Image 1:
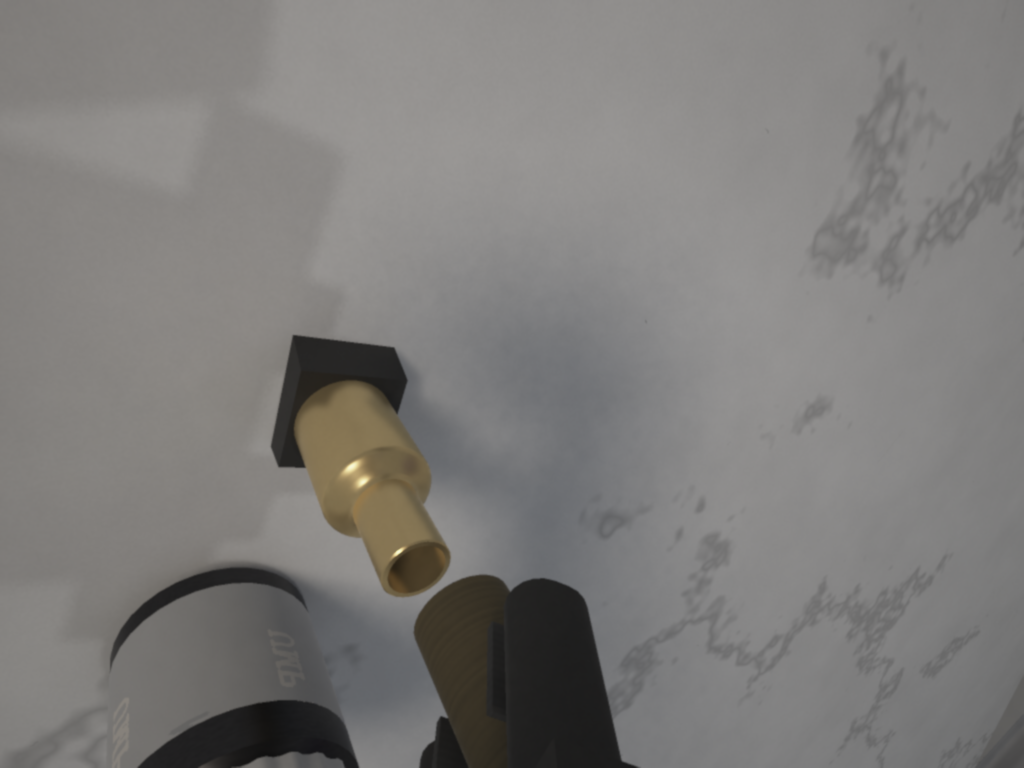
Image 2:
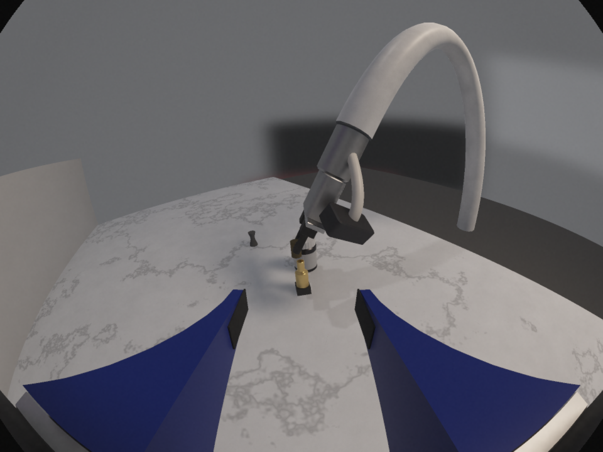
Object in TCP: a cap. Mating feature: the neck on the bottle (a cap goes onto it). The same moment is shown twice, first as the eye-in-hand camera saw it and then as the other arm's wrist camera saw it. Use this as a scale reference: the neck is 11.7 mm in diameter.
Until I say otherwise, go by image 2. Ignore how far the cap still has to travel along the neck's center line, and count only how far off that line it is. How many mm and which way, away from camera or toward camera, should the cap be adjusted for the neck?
0.9 mm toward the camera.
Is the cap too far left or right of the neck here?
left
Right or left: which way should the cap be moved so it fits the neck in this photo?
right
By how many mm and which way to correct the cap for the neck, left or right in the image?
4.8 mm right
